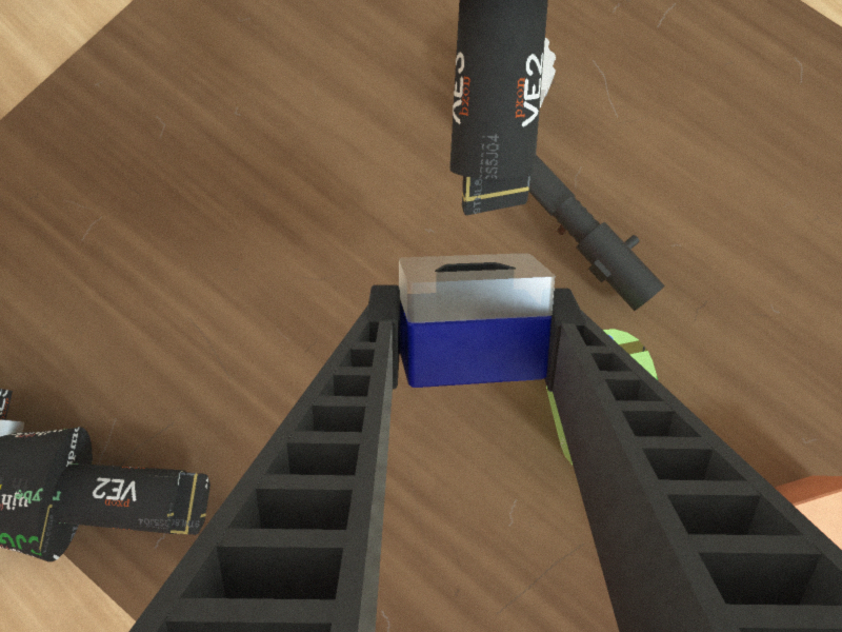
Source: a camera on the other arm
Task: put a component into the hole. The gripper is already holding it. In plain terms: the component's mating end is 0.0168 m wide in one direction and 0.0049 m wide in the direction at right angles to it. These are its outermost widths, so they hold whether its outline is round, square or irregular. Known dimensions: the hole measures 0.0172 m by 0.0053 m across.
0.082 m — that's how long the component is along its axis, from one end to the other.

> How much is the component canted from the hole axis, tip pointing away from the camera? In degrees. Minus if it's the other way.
5
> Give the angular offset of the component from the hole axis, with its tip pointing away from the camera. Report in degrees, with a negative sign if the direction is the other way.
5
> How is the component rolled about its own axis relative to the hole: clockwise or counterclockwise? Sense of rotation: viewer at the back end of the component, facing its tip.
counterclockwise
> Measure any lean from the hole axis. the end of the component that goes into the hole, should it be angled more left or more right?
right
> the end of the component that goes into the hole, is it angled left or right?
left
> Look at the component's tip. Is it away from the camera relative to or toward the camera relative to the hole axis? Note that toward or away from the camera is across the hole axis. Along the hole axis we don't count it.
toward
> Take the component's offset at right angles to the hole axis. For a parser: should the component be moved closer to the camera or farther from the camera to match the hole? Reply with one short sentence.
It should be moved farther from the camera.
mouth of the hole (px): (473, 266)
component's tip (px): (489, 206)
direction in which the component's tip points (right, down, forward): [-0.02, 0.90, 0.44]
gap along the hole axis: 14.0 mm
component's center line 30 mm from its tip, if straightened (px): (496, 47)
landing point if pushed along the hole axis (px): (487, 272)
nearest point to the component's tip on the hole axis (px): (475, 202)
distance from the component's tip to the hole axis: 5.0 mm
